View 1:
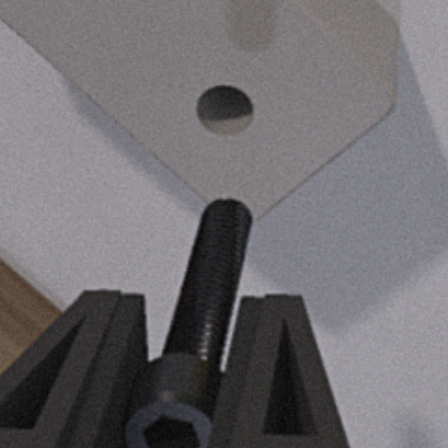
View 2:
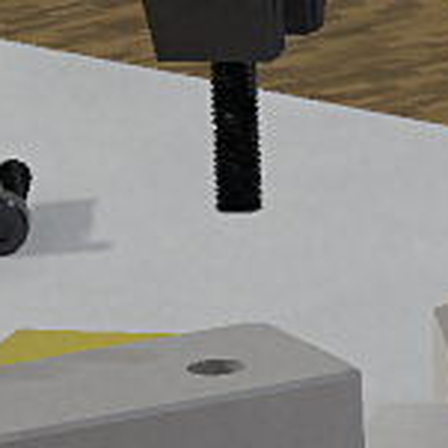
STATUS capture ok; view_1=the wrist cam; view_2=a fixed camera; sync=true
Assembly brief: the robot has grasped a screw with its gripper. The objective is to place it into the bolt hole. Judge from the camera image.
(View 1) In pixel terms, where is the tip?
(227, 218)
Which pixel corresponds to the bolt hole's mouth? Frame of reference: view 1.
(225, 110)
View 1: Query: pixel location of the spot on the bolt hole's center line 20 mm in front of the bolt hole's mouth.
(198, 198)
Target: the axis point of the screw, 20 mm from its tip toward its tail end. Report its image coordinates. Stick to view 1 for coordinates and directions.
(197, 337)
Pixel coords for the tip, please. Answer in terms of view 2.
(239, 208)
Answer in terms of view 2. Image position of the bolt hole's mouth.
(217, 367)
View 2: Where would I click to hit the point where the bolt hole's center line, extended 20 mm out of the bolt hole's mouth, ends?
(208, 210)
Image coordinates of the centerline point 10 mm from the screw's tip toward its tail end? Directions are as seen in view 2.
(235, 129)
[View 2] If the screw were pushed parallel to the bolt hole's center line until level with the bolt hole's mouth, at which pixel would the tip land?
(247, 360)
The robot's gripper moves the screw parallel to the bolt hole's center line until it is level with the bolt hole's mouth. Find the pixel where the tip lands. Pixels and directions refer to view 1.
(250, 131)
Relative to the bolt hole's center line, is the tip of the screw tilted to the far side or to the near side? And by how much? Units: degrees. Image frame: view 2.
0.2° to the far side
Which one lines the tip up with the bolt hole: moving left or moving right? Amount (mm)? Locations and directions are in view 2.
3.7 mm left
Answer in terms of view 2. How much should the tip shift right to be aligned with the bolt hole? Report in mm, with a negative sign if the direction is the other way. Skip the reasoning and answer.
-3.7
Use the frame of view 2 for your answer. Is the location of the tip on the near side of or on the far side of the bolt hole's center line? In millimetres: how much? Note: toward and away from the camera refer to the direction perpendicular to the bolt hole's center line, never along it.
2.0 mm to the far side
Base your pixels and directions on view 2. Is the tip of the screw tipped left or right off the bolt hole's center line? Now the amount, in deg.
0.6° left
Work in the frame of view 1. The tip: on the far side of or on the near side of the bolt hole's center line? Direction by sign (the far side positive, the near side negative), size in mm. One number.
1.9
